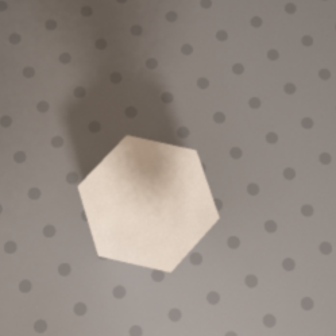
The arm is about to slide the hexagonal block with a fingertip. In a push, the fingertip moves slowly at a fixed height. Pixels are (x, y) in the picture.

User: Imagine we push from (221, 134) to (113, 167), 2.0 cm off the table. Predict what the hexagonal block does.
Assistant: It slides, and turns counterclockwise by about 40° (seen from above).
